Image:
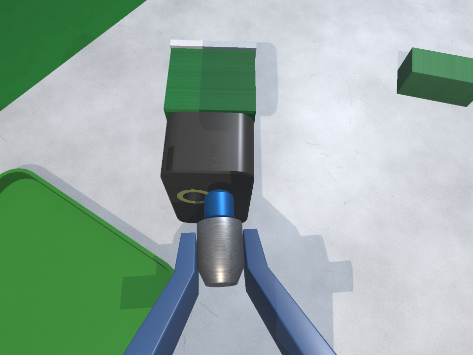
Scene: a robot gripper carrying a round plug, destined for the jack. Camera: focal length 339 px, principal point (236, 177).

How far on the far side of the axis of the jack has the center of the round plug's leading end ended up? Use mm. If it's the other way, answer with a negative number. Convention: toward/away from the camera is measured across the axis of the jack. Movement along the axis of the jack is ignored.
-26.1

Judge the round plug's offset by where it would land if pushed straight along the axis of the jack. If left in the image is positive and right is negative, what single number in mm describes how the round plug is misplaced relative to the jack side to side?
-10.8 mm

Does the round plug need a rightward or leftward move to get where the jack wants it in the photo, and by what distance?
Leftward, 10.8 mm

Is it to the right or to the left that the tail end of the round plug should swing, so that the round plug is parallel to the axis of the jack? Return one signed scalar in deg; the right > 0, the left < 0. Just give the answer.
-4
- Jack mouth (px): (195, 196)
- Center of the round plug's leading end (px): (218, 193)
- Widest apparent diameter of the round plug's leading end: 20 px
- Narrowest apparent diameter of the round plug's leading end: 8 px
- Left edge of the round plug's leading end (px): (208, 193)
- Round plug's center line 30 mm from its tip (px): (220, 262)
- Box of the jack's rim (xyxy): [182, 192, 207, 201]
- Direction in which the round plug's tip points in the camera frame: [-0.05, -0.90, 0.43]

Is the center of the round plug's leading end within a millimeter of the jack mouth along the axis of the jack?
No
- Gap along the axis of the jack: 8.4 mm
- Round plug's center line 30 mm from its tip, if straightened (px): (216, 262)
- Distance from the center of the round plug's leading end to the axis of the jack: 28.2 mm
